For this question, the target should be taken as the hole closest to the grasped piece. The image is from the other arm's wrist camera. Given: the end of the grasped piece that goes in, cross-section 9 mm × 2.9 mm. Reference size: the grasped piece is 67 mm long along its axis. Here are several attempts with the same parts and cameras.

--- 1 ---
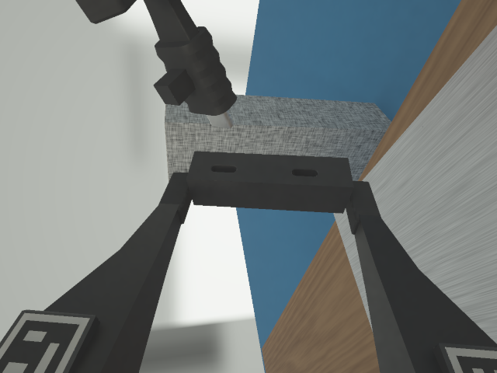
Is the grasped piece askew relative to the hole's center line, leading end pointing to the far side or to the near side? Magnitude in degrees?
near side, 3 deg
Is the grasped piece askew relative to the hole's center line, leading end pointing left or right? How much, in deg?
right, 17 deg
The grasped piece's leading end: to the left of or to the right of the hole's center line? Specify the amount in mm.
right, 1.4 mm
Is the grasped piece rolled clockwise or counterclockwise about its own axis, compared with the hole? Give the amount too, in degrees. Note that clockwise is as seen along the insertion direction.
clockwise, 28 deg
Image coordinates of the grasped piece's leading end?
(222, 124)
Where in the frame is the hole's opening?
(223, 168)
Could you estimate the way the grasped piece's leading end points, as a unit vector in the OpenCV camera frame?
[0.31, 0.61, 0.73]

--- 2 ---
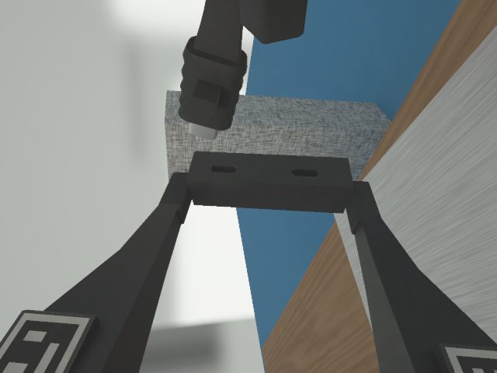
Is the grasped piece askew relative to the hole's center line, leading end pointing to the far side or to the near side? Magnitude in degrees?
far side, 7 deg
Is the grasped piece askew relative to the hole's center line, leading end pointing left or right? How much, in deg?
left, 15 deg
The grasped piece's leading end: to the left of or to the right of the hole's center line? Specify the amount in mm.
left, 5.4 mm
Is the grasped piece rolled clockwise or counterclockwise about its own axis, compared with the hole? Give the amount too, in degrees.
clockwise, 1 deg
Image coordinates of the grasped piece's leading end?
(202, 134)
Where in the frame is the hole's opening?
(223, 168)
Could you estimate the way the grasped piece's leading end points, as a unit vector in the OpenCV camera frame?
[-0.26, 0.56, 0.78]

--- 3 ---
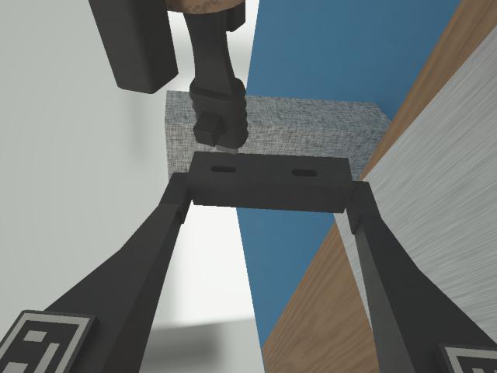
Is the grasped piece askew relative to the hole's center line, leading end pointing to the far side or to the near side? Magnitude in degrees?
far side, 9 deg
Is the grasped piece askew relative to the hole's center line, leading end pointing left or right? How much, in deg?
right, 2 deg
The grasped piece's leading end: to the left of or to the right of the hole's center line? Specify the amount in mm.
right, 1.9 mm
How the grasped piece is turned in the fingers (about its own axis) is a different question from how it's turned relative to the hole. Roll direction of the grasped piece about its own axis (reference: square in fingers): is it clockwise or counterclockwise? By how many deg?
0 deg
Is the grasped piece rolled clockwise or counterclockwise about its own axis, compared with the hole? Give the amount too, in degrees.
clockwise, 15 deg
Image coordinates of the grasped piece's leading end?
(226, 149)
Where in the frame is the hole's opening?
(223, 168)
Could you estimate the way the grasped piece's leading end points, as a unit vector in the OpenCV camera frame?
[0.03, 0.50, 0.86]

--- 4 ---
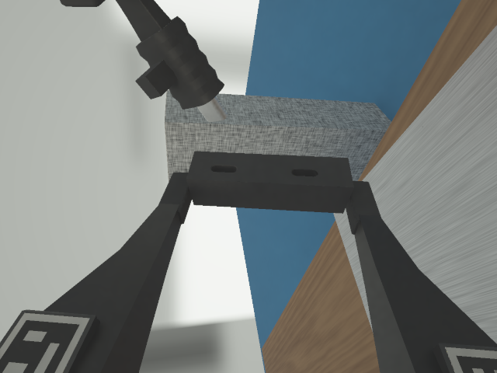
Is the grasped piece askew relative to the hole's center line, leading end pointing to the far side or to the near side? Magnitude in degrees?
near side, 13 deg
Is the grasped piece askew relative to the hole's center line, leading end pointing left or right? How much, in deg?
right, 27 deg
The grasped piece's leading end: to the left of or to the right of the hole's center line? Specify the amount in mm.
right, 0.1 mm
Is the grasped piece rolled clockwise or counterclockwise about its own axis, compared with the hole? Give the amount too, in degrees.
clockwise, 28 deg
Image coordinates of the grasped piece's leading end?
(217, 118)
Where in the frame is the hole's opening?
(223, 168)
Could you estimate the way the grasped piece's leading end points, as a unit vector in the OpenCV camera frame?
[0.50, 0.65, 0.58]

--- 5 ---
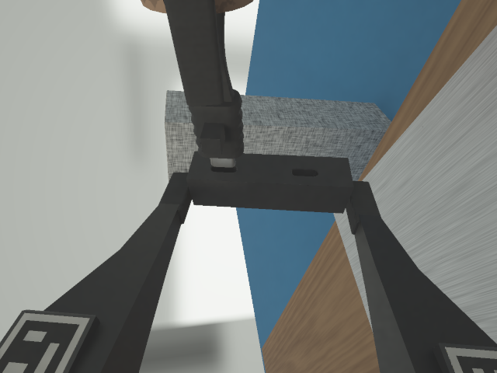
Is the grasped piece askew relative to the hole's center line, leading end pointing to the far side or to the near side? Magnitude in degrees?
0 deg
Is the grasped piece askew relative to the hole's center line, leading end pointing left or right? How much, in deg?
0 deg
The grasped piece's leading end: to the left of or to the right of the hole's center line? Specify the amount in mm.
0.0 mm
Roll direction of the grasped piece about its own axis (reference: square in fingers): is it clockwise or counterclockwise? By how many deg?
clockwise, 10 deg
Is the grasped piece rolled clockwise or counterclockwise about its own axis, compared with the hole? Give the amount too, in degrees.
0 deg
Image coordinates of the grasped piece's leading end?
(223, 164)
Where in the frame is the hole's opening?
(223, 168)
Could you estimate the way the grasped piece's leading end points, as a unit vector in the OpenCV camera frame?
[0.02, 0.64, 0.77]

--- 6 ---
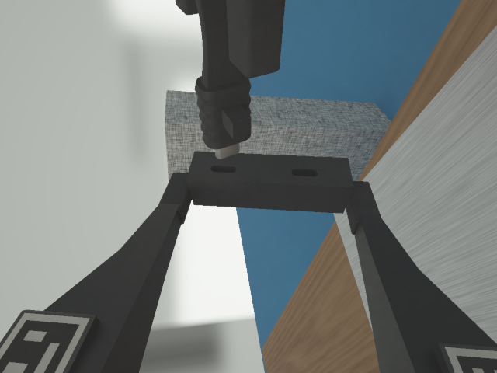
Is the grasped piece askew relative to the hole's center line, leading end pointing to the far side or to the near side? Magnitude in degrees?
near side, 1 deg
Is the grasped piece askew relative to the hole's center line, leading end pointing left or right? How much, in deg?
left, 1 deg
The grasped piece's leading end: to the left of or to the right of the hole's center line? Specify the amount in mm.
right, 2.1 mm
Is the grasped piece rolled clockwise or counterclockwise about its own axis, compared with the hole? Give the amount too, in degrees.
counterclockwise, 32 deg
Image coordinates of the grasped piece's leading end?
(228, 153)
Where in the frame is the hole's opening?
(223, 168)
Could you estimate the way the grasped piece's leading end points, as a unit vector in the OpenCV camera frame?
[-0.01, 0.64, 0.77]

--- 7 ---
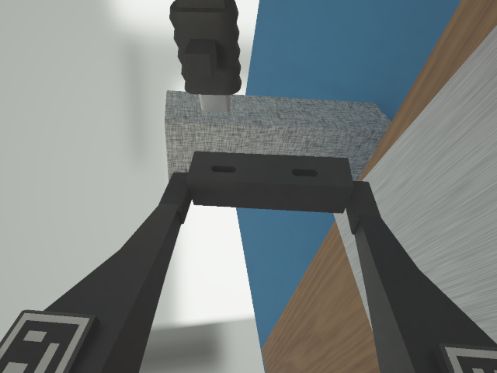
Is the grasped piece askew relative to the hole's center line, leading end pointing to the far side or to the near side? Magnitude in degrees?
0 deg
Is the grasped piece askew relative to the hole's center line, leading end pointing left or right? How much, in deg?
0 deg
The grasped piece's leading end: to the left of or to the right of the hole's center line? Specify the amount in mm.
0.0 mm
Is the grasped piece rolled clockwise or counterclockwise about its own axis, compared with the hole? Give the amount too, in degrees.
0 deg
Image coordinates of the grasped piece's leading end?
(216, 109)
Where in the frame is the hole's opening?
(223, 168)
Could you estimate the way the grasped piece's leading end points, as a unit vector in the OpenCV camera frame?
[0.01, 0.63, 0.77]
